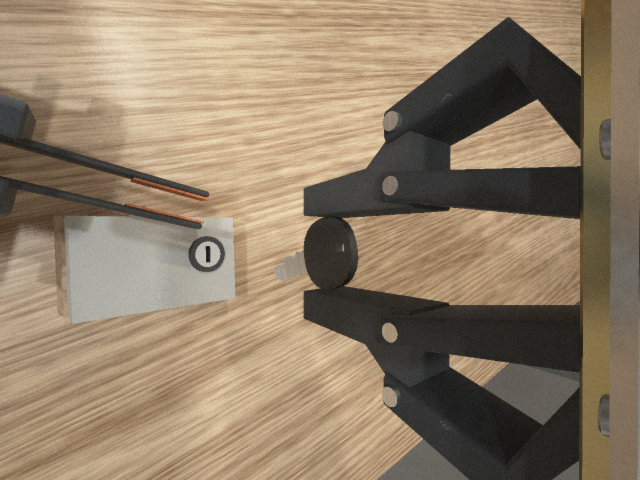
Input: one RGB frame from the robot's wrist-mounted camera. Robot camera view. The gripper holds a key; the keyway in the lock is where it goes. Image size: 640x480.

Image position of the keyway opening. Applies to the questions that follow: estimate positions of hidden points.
x=208, y=254
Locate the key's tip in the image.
x=276, y=271
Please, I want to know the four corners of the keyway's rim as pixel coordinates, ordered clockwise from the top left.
x=205, y=246, x=210, y=245, x=210, y=262, x=206, y=262
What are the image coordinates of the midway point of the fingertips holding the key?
x=324, y=252
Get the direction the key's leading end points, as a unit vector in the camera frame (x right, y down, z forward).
[-0.62, 0.25, 0.74]
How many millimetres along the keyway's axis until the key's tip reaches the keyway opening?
75.0 mm
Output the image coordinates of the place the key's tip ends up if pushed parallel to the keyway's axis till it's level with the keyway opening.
x=205, y=261
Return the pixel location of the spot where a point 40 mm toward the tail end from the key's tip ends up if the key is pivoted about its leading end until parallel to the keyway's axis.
x=345, y=280
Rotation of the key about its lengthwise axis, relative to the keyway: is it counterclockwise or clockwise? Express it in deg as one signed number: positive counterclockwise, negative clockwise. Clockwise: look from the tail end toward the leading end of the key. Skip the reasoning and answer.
-2
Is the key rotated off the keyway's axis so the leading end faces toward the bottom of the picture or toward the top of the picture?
Down
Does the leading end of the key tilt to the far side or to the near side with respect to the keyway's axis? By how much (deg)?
Far side, 2°
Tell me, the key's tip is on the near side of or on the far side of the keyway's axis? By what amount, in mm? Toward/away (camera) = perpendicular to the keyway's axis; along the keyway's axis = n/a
Near side, 0.7 mm
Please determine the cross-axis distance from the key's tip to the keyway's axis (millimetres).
4.5 mm
